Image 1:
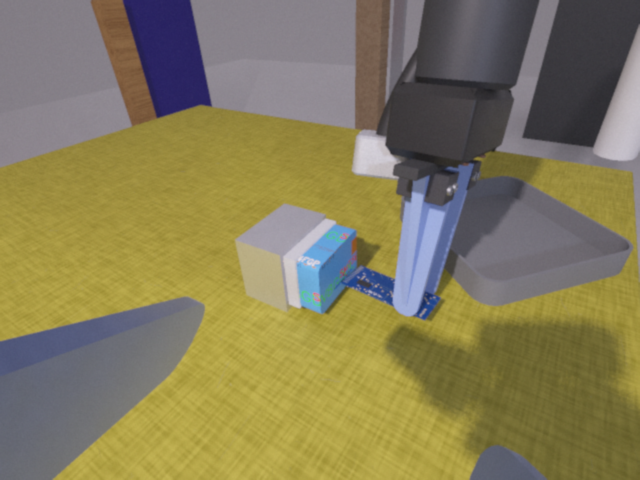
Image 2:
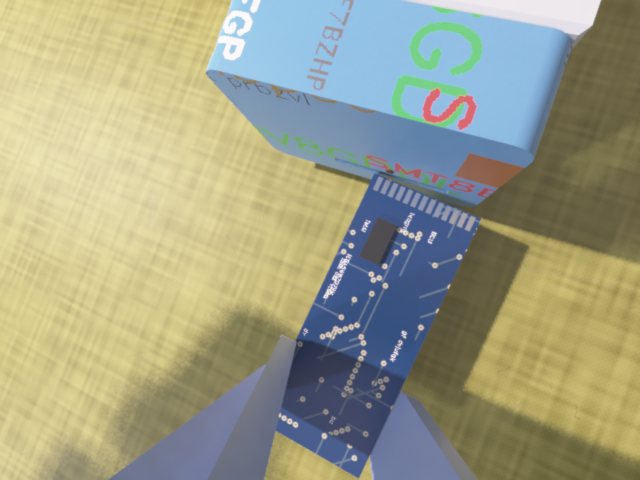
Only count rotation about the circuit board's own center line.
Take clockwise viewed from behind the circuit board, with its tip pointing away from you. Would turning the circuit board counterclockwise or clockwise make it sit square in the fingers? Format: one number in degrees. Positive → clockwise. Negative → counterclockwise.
8
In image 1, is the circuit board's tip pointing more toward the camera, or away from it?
Away
